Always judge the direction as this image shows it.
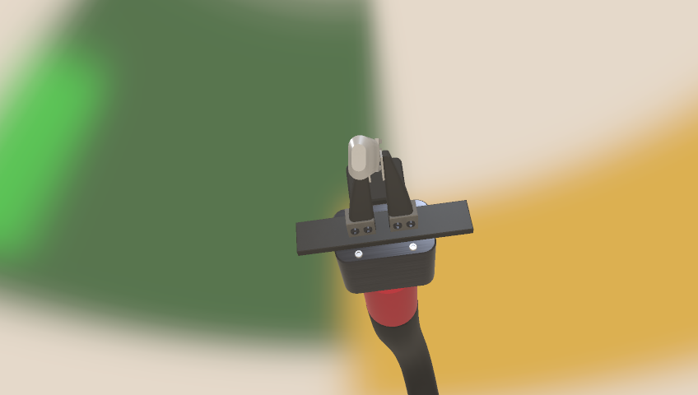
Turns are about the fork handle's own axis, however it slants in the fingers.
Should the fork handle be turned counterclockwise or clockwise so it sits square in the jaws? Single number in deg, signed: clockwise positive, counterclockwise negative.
-8.2
